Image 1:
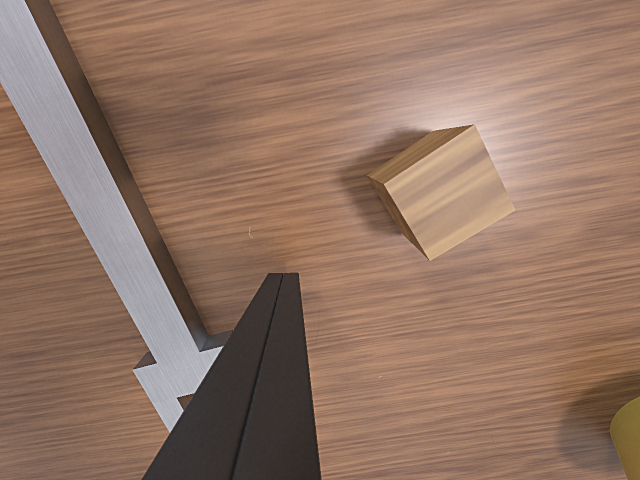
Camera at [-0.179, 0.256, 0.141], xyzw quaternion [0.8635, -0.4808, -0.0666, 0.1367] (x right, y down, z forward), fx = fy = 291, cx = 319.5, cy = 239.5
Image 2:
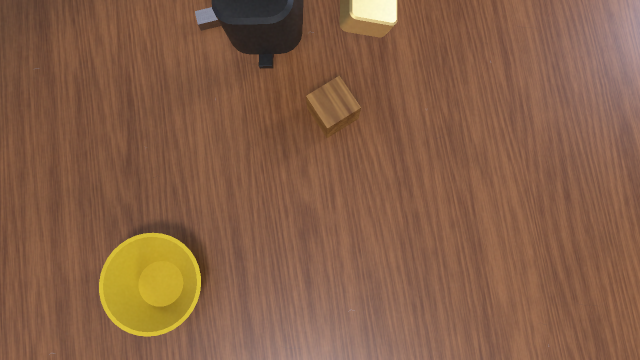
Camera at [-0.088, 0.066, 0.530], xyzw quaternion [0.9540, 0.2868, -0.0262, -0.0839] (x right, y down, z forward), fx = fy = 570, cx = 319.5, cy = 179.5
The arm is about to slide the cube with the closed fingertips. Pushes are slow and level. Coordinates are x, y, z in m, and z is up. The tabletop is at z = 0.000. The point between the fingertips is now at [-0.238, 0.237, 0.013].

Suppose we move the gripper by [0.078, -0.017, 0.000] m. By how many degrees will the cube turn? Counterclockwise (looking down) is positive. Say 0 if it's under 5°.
-46

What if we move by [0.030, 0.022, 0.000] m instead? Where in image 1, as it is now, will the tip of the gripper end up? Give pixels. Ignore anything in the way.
[274, 202]

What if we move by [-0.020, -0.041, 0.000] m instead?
[332, 347]
